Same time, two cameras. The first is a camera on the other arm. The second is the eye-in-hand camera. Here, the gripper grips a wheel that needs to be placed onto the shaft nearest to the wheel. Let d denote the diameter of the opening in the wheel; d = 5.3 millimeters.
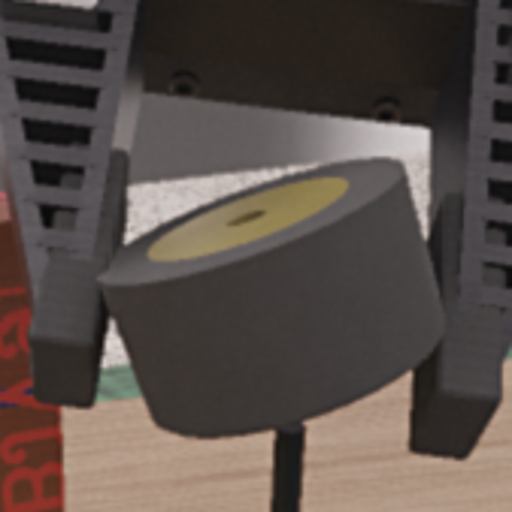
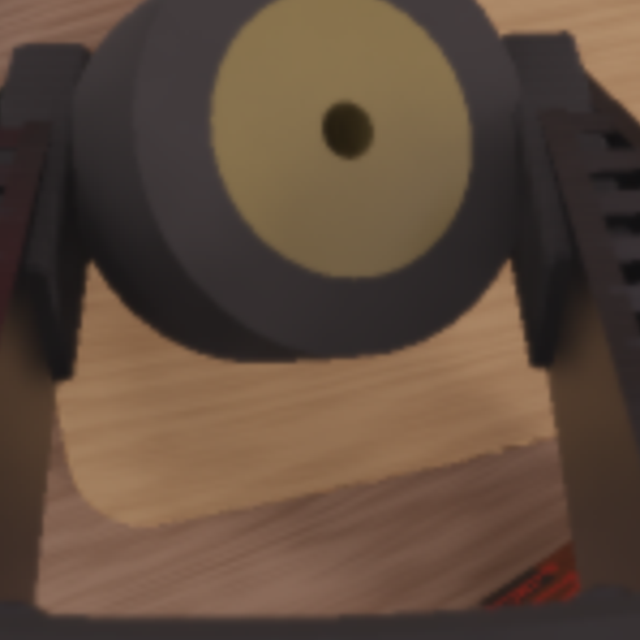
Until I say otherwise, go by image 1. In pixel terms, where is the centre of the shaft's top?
x=290, y=426
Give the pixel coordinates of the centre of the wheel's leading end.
x=295, y=369
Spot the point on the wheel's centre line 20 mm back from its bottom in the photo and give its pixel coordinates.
x=248, y=226
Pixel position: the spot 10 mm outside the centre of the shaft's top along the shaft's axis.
x=294, y=357
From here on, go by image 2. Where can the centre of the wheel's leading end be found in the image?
x=250, y=167
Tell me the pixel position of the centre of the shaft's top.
x=246, y=194
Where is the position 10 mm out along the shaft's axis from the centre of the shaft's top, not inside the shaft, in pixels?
x=253, y=179
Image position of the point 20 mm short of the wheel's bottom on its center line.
x=342, y=132
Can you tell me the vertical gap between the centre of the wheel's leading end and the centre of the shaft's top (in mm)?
8.8 mm
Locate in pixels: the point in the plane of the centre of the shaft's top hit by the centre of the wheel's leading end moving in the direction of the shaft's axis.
x=244, y=180
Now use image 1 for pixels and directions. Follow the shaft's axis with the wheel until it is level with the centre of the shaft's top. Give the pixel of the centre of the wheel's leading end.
x=291, y=430
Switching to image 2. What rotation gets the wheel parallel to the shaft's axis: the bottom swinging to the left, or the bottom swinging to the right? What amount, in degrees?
Right, 20 deg
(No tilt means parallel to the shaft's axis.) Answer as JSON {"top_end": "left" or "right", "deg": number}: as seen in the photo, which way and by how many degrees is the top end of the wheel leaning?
{"top_end": "right", "deg": 20}
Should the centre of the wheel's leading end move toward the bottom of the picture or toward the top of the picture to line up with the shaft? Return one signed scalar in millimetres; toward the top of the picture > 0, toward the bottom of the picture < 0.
-1.5
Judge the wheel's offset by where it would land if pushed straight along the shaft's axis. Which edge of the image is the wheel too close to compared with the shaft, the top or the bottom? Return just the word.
top
